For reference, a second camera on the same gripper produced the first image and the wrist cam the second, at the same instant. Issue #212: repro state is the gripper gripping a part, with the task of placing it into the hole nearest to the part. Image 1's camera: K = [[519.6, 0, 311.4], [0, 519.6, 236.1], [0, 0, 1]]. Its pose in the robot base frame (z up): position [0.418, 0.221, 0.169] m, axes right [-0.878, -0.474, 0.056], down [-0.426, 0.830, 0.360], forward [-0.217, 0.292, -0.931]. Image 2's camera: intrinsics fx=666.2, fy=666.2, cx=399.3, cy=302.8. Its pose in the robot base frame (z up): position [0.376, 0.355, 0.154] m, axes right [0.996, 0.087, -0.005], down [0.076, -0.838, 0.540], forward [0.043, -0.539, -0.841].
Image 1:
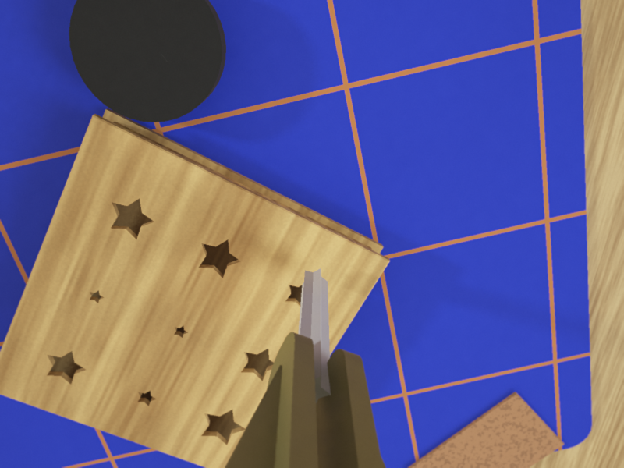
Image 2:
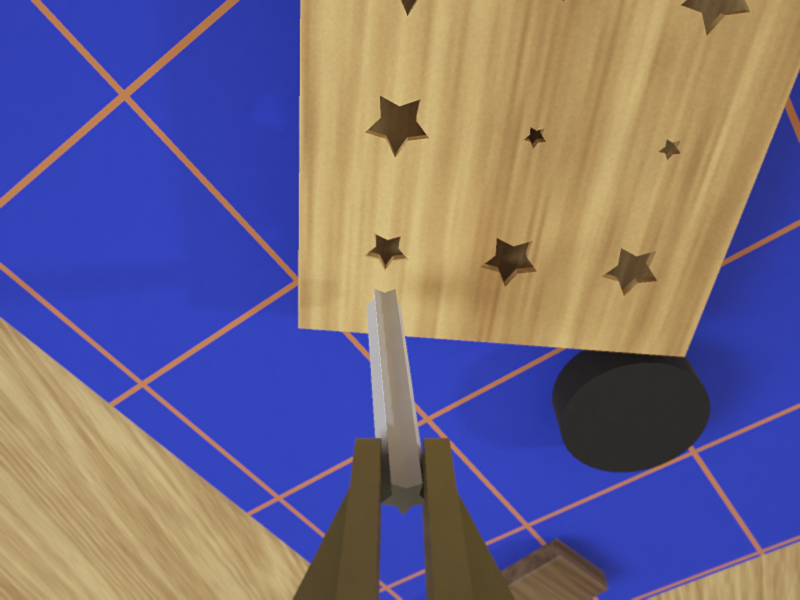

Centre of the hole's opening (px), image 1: x=299, y=294
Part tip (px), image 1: x=314, y=279
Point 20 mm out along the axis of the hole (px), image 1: x=302, y=328
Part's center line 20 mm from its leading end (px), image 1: x=313, y=310
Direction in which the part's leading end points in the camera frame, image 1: [0.02, -0.32, 0.95]
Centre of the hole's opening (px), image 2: x=386, y=251
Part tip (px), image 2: x=383, y=301
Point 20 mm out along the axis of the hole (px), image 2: x=384, y=300
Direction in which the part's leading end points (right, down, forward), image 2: [-0.08, -0.55, 0.83]
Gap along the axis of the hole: 6 mm
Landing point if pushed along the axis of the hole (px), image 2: x=384, y=287
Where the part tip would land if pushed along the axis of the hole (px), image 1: x=313, y=270
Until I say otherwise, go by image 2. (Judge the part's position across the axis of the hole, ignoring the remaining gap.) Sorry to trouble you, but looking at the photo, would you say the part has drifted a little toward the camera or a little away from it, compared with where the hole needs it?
away
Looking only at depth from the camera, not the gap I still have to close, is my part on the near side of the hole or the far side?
It's on the far side.
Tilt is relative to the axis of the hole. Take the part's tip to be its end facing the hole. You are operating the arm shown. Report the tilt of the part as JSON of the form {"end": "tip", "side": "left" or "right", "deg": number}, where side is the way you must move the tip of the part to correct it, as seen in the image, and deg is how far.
{"end": "tip", "side": "right", "deg": 4.8}
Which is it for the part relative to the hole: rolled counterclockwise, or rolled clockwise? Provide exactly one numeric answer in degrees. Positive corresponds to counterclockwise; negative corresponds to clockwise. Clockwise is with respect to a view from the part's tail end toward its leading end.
+0.6
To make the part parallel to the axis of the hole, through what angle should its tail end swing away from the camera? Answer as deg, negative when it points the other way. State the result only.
-0.3
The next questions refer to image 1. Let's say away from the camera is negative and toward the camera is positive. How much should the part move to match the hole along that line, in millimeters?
-8 mm
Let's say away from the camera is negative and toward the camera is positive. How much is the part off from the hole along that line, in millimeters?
+8 mm
